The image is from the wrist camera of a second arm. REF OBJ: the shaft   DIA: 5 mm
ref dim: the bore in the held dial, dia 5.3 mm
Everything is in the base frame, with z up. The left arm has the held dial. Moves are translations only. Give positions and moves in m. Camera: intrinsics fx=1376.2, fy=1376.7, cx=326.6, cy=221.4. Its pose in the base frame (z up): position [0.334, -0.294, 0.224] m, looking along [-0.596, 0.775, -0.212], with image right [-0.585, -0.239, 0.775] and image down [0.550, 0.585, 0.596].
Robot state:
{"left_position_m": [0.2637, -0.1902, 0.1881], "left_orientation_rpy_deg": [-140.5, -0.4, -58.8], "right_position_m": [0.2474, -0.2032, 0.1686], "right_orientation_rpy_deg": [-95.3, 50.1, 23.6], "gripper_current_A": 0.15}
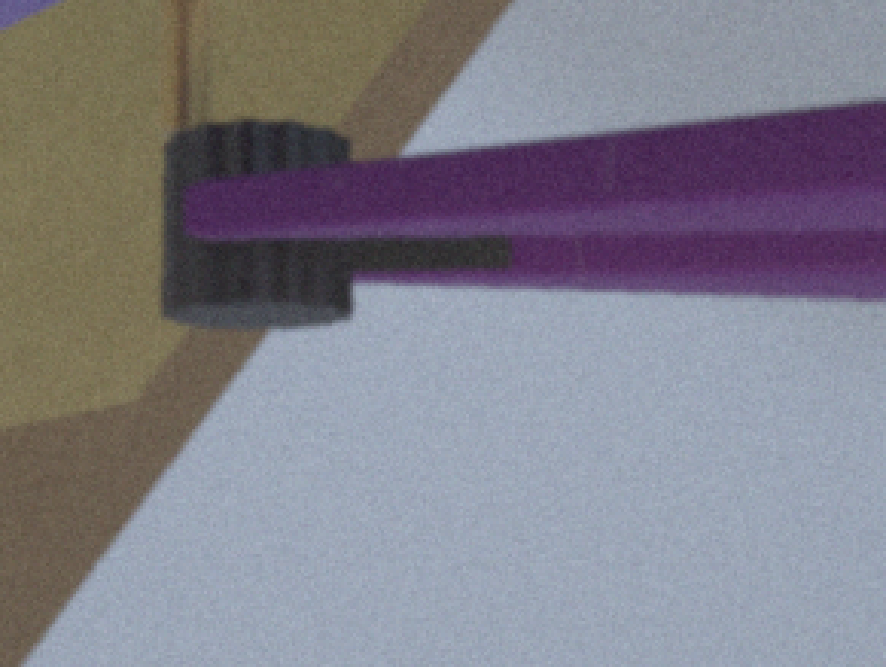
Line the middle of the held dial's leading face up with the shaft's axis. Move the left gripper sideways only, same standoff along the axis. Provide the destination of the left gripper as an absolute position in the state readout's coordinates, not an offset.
[0.2677, -0.1882, 0.1827]

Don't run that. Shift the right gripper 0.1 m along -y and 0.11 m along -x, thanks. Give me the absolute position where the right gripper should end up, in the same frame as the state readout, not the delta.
[0.1374, -0.3032, 0.1686]

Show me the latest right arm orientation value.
[-95.3, 50.1, 23.6]
